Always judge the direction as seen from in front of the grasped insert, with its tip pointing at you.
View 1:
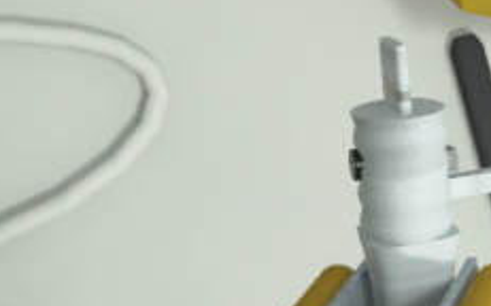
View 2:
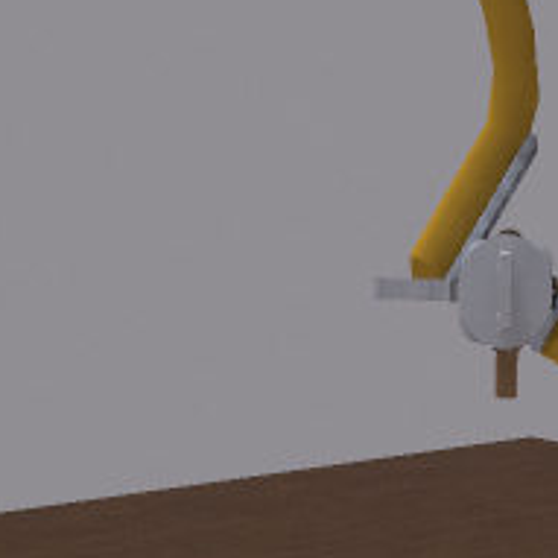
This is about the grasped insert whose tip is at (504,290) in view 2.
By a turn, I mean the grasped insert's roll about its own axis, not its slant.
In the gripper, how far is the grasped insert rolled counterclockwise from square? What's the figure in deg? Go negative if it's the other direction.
28
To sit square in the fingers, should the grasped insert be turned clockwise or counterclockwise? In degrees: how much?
28° clockwise
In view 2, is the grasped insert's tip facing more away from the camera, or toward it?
toward
